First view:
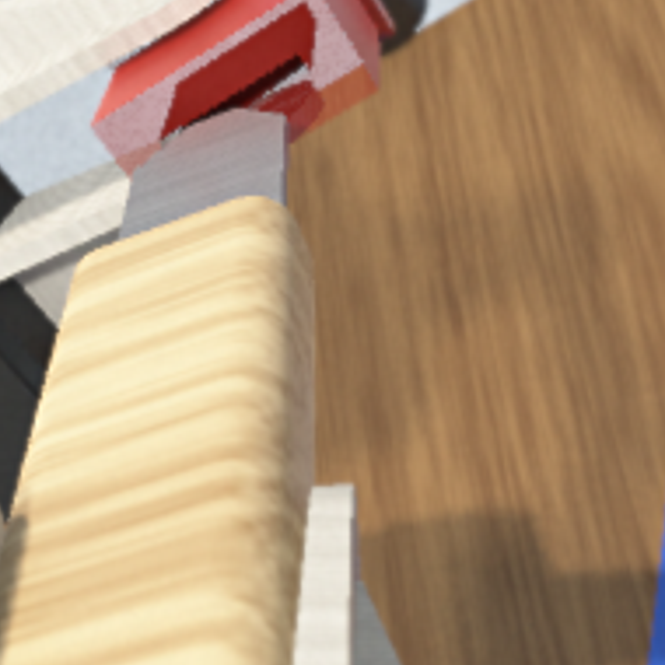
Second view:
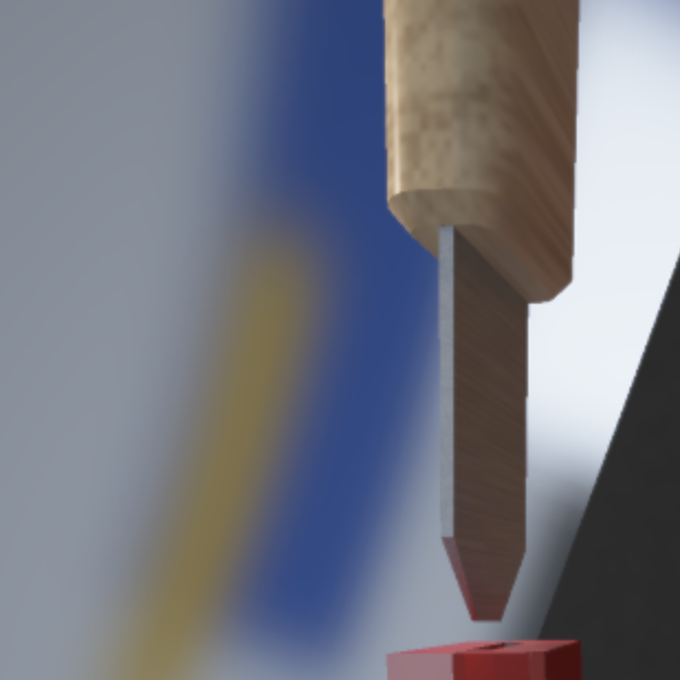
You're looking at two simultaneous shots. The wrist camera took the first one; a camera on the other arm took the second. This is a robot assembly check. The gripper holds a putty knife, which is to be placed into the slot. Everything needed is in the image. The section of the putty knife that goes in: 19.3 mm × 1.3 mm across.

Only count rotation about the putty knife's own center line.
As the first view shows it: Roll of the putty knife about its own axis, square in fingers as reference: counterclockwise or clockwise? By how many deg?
Counterclockwise, 18°

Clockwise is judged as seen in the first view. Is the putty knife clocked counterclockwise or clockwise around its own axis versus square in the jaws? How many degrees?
Counterclockwise, 18°
